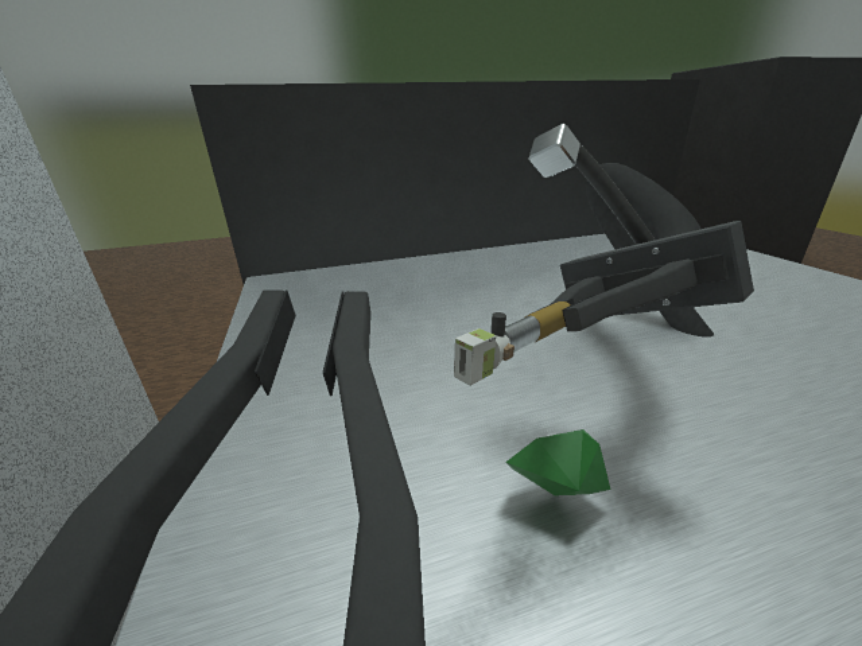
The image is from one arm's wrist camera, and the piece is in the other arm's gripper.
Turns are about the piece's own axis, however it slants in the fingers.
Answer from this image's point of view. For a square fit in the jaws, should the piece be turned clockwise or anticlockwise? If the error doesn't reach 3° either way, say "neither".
anticlockwise

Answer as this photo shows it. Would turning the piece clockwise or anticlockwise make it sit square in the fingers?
anticlockwise

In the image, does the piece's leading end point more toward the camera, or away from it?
toward

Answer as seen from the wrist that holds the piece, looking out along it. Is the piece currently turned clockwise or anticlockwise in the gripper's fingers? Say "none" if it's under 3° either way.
anticlockwise
